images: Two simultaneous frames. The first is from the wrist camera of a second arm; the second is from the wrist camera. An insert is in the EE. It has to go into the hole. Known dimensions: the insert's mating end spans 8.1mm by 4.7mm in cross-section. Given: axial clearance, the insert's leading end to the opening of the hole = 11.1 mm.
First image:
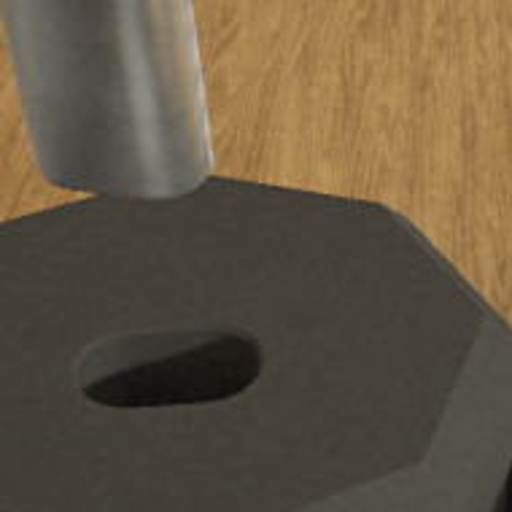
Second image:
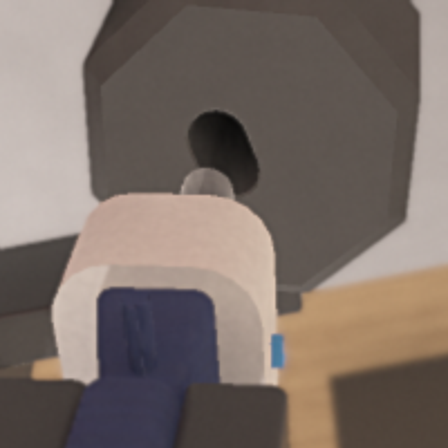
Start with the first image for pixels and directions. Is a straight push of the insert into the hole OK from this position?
No. Roll the insert 19° counterclockwise, as seen from its rear end. Then slide it straight in.

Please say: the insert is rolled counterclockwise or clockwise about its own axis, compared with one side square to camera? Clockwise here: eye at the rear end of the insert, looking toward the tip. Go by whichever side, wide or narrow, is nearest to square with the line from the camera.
Clockwise
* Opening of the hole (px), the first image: [168, 364]
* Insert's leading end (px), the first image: [125, 167]
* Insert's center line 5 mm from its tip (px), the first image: [105, 61]
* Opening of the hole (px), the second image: [223, 155]
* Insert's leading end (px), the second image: [209, 206]
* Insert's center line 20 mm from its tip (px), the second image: [180, 325]
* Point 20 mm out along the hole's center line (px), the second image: [199, 259]
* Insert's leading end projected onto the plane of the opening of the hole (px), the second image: [222, 151]
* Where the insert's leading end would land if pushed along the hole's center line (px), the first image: [161, 364]
